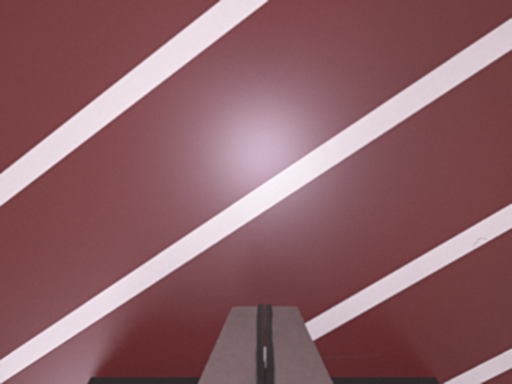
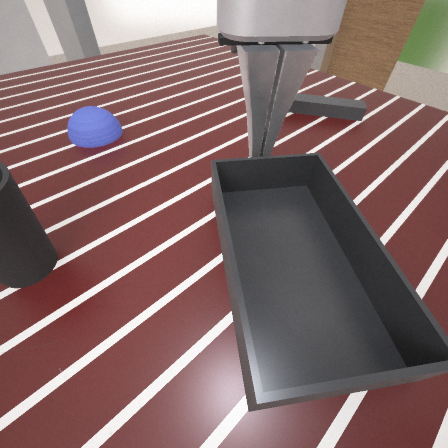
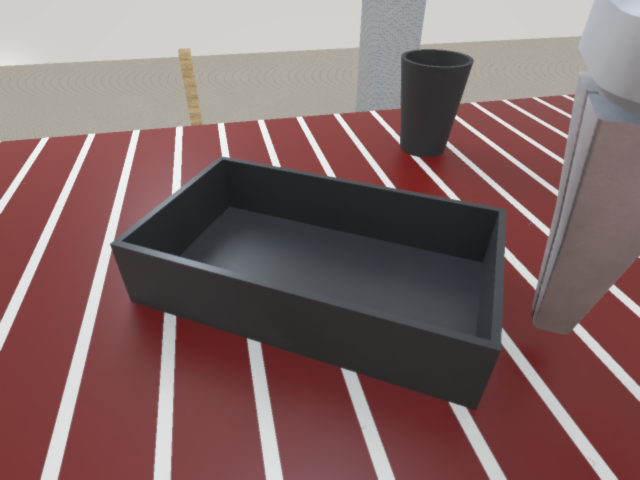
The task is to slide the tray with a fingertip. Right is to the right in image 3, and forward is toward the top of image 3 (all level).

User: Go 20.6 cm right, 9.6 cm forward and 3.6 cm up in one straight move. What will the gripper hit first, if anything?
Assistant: Nothing
